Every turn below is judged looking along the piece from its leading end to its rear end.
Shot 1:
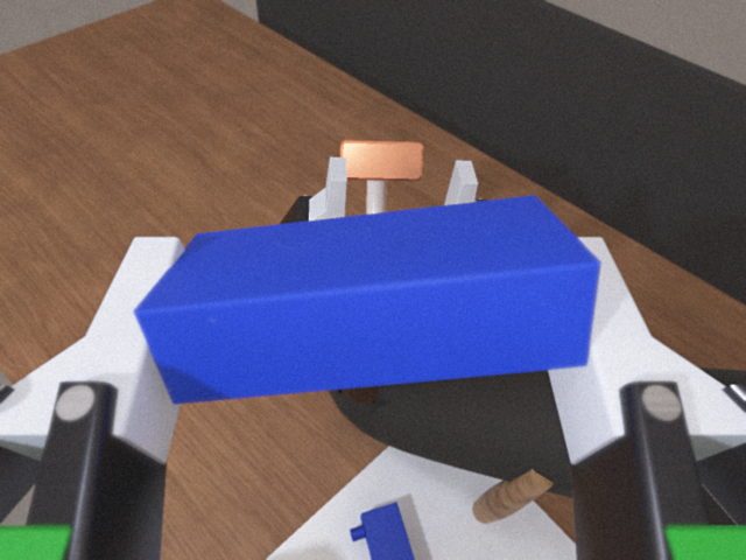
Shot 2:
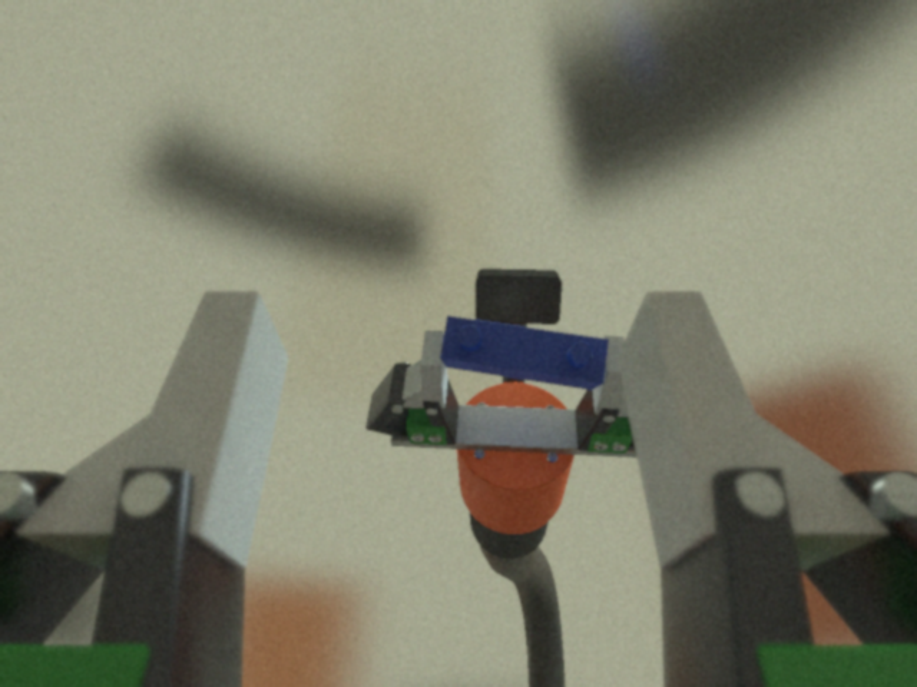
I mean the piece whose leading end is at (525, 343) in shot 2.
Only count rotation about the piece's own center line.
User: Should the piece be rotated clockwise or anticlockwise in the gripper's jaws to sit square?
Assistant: Anticlockwise
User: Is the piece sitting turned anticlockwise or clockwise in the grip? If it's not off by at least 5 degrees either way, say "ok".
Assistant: Clockwise
